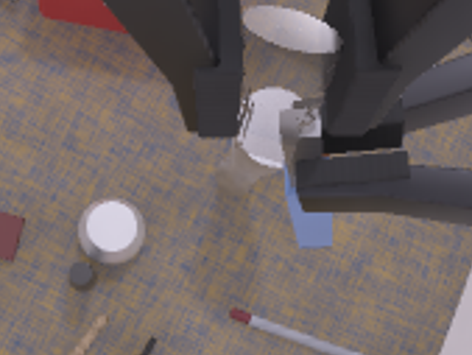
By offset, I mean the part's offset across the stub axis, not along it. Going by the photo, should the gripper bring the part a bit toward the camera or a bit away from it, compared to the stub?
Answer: A bit away from the camera, 2.9 mm.
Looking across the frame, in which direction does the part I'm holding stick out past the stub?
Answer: To the left.
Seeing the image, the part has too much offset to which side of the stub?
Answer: The left
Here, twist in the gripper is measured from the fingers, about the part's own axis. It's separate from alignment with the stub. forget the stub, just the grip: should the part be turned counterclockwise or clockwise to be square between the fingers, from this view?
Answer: counterclockwise
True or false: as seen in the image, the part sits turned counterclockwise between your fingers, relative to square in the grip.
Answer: False
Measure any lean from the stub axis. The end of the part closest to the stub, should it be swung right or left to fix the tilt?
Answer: It should be swung right.
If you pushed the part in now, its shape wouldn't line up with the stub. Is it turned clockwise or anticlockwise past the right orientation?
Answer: It's turned clockwise past it.
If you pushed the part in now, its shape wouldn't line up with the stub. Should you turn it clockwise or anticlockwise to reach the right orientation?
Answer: Turn it anticlockwise.
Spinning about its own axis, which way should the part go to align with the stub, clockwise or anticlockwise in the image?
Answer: It should go anticlockwise.
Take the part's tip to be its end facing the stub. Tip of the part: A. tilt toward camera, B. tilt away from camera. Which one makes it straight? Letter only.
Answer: A
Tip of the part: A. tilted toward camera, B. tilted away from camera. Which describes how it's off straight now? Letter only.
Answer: B
